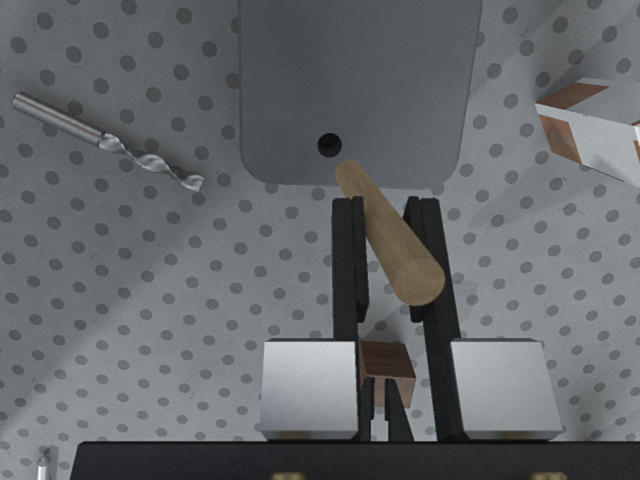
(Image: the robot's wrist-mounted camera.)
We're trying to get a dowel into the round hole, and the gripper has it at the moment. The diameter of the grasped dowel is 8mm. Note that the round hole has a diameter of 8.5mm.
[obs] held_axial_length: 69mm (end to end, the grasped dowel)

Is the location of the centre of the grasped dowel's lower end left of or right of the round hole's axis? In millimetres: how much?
right, 4 mm
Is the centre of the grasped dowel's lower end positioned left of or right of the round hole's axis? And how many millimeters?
right, 4 mm
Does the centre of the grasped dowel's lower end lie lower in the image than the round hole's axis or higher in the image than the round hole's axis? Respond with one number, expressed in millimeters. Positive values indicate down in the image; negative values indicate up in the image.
+3
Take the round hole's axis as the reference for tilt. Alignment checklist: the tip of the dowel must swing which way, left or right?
right
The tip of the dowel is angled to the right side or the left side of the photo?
It is angled to the left side.
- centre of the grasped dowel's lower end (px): (348, 173)
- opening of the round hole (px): (329, 145)
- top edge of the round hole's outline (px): (329, 132)
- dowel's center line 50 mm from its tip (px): (389, 236)
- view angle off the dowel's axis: 17°
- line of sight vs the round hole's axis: 11°
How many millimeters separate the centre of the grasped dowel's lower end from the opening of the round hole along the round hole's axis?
Hard to tell when looking along the axis: probably 25 to 43 mm. A side view would help.
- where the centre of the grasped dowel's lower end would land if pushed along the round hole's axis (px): (341, 152)
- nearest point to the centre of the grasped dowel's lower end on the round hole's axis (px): (334, 164)
